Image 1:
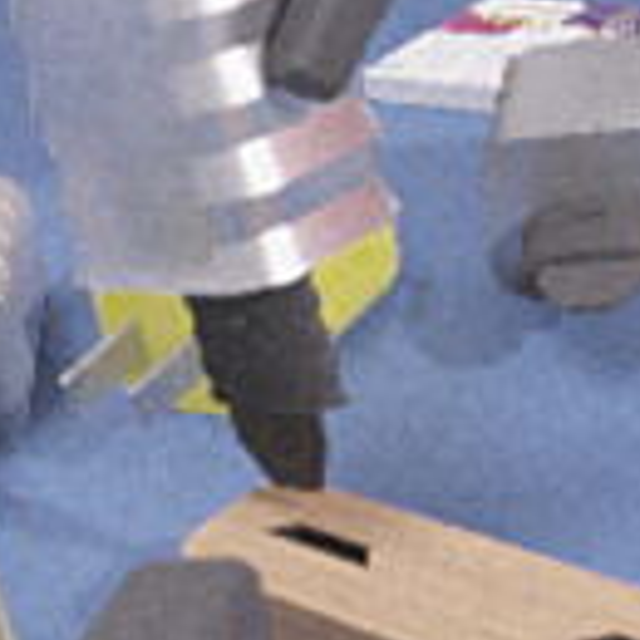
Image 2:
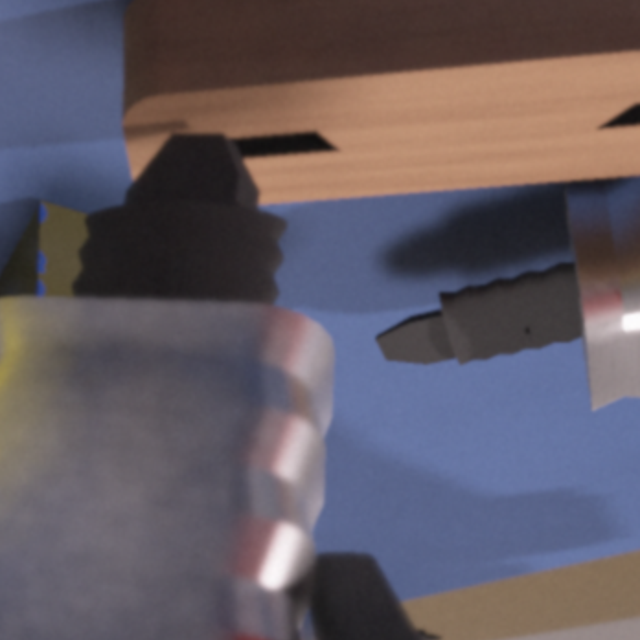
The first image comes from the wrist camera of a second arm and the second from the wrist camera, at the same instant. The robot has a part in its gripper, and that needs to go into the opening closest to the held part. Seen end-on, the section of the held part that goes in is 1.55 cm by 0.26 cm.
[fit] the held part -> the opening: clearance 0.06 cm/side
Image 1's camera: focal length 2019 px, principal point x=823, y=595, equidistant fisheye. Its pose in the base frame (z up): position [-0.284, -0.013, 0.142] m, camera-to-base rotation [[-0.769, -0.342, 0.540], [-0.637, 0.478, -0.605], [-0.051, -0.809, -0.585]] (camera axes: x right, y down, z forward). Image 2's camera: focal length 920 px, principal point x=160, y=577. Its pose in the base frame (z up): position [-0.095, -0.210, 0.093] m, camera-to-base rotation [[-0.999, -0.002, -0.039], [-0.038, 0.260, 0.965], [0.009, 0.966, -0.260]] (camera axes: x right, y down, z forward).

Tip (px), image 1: x=302, y=488
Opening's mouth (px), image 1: x=324, y=542
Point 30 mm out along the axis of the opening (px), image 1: x=274, y=315
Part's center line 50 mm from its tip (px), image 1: x=196, y=90
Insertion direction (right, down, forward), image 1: [0.05, 0.81, 0.59]
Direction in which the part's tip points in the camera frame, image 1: [0.15, 0.87, 0.48]
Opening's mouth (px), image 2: x=265, y=146
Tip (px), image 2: x=198, y=137
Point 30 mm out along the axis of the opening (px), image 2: x=276, y=374
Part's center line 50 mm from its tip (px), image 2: x=132, y=545
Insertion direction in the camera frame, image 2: [-0.01, -0.97, 0.26]
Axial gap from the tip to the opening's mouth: 2 mm
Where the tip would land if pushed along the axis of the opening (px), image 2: x=197, y=120
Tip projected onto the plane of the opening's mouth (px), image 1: x=305, y=504
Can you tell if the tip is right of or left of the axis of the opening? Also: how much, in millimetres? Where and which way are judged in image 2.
Left, 8 mm
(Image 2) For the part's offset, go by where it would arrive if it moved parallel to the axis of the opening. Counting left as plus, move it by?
-8 mm
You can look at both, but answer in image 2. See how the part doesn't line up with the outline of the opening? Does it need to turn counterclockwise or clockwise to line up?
clockwise
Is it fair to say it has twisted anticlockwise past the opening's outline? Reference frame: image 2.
Yes
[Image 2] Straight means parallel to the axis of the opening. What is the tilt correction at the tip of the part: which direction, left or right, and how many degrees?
Left, 8°
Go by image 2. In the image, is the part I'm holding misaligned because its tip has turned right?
Yes
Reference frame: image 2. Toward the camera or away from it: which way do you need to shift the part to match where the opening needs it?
Away
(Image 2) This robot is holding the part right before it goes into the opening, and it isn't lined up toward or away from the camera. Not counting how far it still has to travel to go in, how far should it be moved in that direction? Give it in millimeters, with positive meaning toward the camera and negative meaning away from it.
-5 mm
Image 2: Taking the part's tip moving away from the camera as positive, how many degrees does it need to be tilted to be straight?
-3°
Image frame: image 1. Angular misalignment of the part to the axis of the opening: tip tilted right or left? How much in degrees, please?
Right, 3°
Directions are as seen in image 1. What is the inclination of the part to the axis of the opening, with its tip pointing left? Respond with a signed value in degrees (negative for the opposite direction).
-3
